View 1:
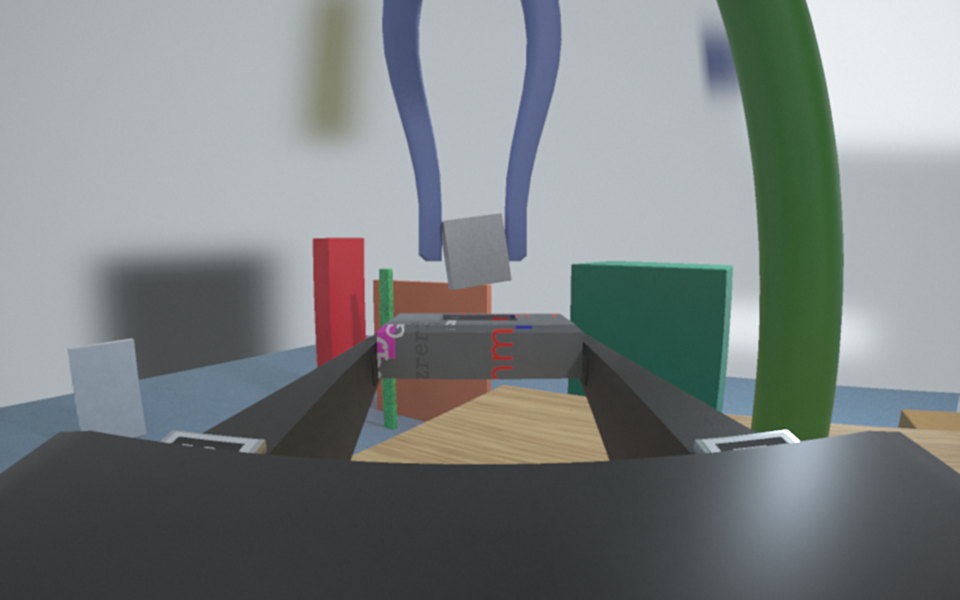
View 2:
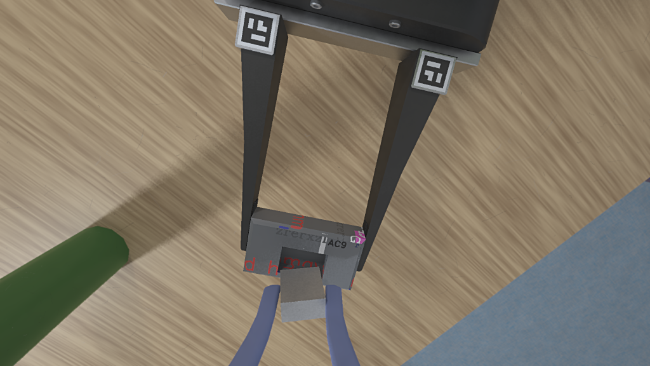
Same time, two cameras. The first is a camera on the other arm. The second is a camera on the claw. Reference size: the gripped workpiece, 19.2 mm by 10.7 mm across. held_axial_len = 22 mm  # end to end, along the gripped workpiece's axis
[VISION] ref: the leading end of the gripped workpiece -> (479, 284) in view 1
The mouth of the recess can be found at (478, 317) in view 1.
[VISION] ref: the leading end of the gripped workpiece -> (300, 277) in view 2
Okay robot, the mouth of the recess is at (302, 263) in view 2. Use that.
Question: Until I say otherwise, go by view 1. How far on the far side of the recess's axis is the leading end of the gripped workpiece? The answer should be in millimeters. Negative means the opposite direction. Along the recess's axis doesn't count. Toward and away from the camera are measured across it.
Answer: 0.6
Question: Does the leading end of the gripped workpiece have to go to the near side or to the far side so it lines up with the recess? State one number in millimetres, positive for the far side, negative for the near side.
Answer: -0.6
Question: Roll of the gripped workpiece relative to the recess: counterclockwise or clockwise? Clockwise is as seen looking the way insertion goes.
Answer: counterclockwise
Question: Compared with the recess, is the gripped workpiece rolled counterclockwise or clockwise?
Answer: counterclockwise
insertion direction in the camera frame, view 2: [0.00, -0.32, 0.95]
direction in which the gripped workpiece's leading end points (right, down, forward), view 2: [-0.15, -0.35, 0.92]
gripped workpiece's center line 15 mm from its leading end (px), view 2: (302, 298)
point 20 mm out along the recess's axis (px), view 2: (299, 288)
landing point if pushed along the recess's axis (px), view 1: (479, 317)
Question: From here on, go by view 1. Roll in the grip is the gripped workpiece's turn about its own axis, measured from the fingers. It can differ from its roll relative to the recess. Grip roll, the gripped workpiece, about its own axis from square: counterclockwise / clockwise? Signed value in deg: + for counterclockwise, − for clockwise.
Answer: -0.2
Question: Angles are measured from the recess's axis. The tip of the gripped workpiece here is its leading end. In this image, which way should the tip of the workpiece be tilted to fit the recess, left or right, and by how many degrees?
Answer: Left, 8.5 degrees
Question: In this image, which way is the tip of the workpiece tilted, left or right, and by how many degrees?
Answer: Right, 8.5 degrees
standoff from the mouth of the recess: 10.7 mm
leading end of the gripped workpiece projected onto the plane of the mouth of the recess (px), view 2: (301, 264)
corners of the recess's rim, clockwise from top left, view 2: (282, 246), (328, 255), (321, 280), (277, 272)
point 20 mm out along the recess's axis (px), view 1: (478, 256)
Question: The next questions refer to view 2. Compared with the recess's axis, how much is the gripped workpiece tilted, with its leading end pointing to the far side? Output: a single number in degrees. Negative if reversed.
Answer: -1.1
